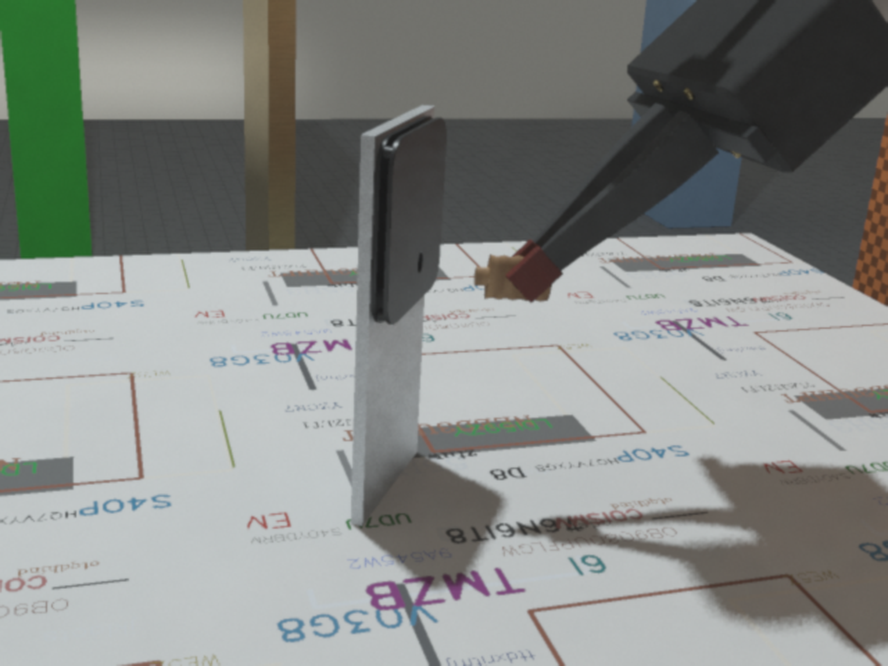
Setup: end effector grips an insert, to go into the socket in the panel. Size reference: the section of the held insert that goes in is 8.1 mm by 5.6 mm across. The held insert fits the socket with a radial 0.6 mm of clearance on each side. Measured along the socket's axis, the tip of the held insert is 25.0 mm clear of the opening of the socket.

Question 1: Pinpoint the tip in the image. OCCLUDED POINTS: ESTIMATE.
(475, 276)
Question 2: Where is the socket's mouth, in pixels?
(420, 262)
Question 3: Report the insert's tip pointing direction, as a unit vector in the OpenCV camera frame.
[-0.98, -0.04, -0.19]
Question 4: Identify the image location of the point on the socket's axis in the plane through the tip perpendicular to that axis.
(478, 270)
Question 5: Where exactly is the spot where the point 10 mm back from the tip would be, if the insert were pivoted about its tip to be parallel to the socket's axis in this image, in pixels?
(498, 279)
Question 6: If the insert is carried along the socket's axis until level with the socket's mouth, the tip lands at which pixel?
(417, 267)
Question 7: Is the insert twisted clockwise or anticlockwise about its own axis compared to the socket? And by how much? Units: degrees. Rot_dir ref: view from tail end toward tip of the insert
Can't tell exactly from this view: probably between 6 deg clockwise and 27 deg anticlockwise. A closer look or another angle would help.
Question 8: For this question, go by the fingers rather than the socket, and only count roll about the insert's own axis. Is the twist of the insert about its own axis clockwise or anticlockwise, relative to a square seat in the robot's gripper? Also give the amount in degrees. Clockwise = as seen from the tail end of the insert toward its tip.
Can't tell exactly from this view: somewhere between 1 deg clockwise and 33 deg anticlockwise. A closer look or another angle would help.
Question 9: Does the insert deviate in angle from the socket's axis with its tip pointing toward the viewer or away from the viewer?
Toward
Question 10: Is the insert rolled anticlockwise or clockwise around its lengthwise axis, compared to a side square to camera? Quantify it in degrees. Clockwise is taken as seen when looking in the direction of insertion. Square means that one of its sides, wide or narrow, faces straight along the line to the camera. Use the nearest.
Unclear from this view: somewhere between 0 deg and 33 deg anticlockwise. A closer look or another angle would help.
